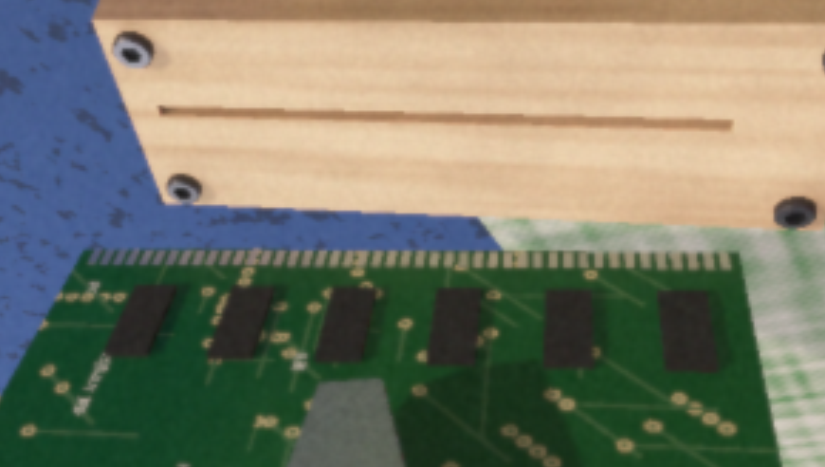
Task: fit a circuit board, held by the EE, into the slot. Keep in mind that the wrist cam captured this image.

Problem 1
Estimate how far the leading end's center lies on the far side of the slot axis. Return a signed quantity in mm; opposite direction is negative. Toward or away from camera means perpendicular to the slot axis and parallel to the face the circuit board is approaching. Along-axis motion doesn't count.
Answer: -7.3
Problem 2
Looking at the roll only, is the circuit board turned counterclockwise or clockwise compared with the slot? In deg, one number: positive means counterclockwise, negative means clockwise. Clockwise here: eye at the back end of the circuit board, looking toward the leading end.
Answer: 2
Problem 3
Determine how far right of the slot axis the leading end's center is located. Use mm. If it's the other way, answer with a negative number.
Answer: -2.8
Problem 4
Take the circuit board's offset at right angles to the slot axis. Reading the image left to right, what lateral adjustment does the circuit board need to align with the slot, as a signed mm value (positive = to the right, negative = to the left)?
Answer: +2.8 mm
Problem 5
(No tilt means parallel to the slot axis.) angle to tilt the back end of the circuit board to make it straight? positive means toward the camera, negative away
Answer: -18°
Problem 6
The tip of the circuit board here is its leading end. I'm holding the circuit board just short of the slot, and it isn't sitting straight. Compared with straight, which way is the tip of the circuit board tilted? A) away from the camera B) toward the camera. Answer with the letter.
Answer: A
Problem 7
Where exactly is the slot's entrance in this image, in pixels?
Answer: (431, 118)
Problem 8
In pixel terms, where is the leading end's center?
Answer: (392, 254)
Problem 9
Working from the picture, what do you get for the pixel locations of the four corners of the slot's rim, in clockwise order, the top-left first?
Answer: (167, 107), (723, 120), (720, 130), (171, 116)
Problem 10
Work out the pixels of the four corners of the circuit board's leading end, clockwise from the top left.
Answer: (99, 248), (720, 251), (719, 260), (101, 256)
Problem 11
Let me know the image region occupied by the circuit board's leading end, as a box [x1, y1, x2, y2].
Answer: [99, 248, 720, 260]
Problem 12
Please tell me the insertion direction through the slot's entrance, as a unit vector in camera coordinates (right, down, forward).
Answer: [0.16, -0.83, 0.53]
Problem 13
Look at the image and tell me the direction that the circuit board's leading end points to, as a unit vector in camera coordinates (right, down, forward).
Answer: [0.17, -0.63, 0.76]
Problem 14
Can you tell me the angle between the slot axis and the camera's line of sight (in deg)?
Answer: 47°
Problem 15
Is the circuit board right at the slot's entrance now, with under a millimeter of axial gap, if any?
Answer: No
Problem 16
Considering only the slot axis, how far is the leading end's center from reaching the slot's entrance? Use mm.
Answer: 33.3 mm
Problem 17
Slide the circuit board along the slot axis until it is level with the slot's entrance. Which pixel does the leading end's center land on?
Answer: (419, 83)
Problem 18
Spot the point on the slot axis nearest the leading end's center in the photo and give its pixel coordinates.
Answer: (406, 286)
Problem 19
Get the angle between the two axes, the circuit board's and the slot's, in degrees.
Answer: 18°
